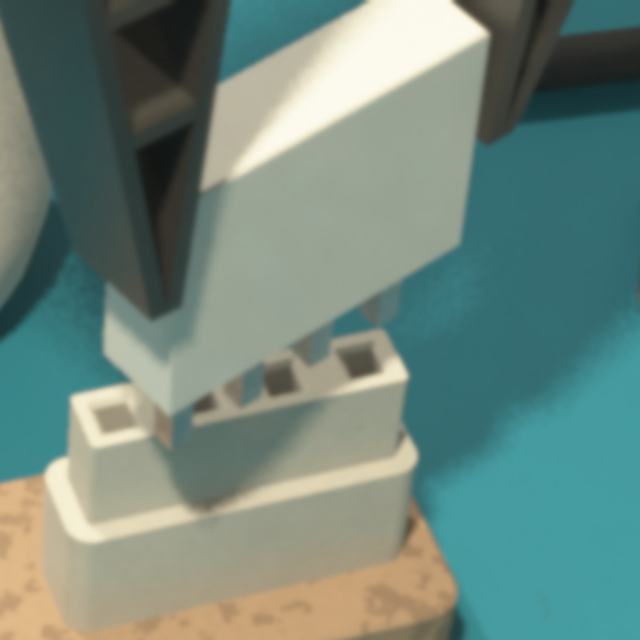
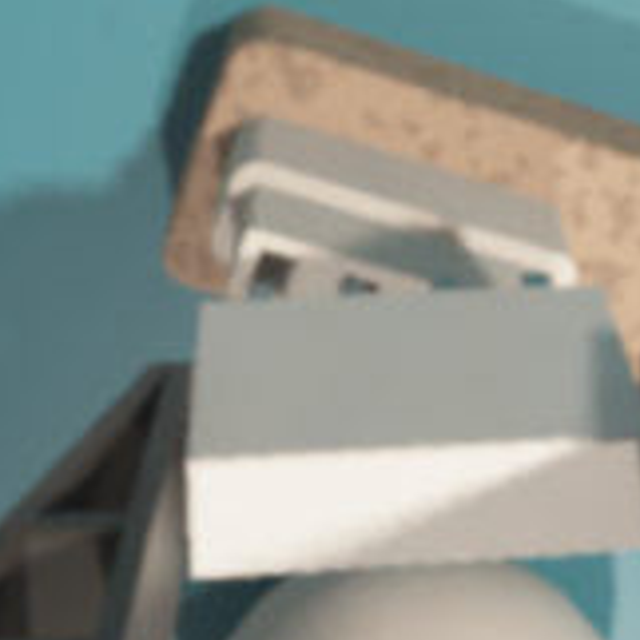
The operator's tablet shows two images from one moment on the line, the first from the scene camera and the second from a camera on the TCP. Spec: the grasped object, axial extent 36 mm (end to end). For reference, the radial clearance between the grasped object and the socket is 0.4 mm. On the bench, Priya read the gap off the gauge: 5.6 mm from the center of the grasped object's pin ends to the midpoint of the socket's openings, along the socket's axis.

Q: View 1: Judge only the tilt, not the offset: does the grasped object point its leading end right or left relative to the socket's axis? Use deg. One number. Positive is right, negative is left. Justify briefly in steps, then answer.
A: Leading end at [276, 374]
30 mm back along its center line: [298, 137]
If it were straight, that would be at [305, 130]
The difference has a component of 6.0 px left
At about 12.04 px/mm, that's 6.0 / 12.04 = 0.5 mm
Its back end leans asin(0.5 / 30) = 1° that way, so its leading end points right
Answer: 1
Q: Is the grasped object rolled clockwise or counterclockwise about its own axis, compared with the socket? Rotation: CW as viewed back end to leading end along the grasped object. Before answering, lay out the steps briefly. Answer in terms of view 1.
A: Across its leading end, its midline runs from [162, 442] to [388, 308]
Matched to the socket, that would run from [137, 407] to [414, 341]
So it's rolled about 20° counterclockwise
Answer: counterclockwise
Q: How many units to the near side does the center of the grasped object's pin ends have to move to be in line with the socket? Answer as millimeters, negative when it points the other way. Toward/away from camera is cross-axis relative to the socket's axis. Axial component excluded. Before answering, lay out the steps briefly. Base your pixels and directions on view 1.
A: View 1: leading end at [276, 374], socket at [240, 387]
View 2: leading end at [398, 291], socket at [398, 309]
Let g be the gap along the axis, d the offset away from view 1's camera, and s the offset to the right in view 1
s ≈ 3.2 mm
In view 1 it looks 1.5 mm out along the axis: 0.68 g + 0.73 d - 0.01 s = 1.5
In view 2 it looks 0.1 mm across the axis (right is positive): -0.73 d - 0.69 s = 0.1
Solving: g = 5.6 mm, d = -3.2 mm
Answer: -3.2
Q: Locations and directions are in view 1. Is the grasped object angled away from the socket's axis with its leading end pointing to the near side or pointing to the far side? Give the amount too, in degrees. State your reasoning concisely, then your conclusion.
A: If it were straight, the grasped object would be seen about 43° from end-on
It's seen about 41° from end-on
Its back end leans 43 - 41 = 2° to the near side, so its leading end points to the far side
Answer: 2° to the far side
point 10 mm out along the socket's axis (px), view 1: [247, 311]
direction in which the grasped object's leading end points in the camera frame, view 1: [0.02, 0.63, 0.78]
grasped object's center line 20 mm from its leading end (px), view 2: [412, 399]
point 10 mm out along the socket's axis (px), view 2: [401, 360]
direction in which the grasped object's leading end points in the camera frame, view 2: [-0.13, -0.22, 0.97]
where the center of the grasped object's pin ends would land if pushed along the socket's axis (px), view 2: [397, 264]
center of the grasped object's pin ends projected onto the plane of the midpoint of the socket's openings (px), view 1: [272, 415]
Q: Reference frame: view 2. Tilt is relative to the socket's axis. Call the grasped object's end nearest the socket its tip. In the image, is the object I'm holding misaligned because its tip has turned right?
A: No
